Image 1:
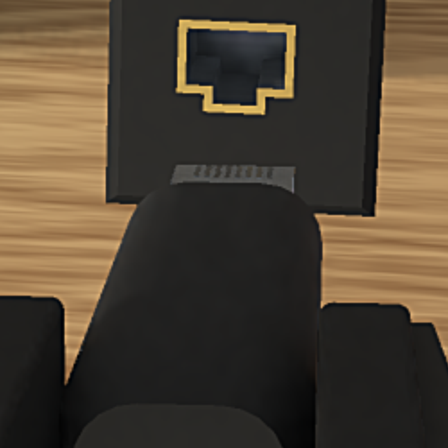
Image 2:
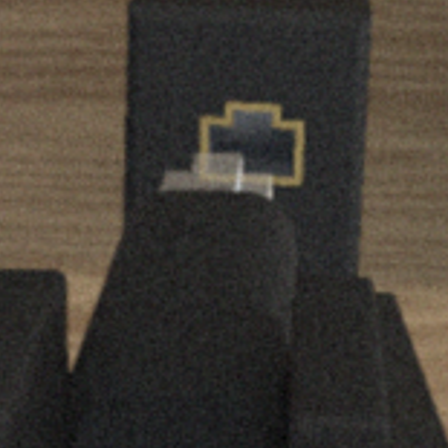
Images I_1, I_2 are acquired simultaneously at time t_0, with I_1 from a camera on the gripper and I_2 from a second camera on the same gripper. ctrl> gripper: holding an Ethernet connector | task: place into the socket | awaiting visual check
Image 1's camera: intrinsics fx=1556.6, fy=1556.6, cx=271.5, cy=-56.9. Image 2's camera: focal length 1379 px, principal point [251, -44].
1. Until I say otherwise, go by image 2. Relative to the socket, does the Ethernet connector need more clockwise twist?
Yes.

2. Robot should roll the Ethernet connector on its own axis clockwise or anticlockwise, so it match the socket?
clockwise

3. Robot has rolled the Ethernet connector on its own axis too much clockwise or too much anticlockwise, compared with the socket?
anticlockwise

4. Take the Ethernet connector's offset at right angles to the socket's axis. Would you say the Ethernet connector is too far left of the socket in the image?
Yes

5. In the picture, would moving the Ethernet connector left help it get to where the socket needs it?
No

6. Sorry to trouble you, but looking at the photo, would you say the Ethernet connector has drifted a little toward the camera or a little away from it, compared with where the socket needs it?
toward
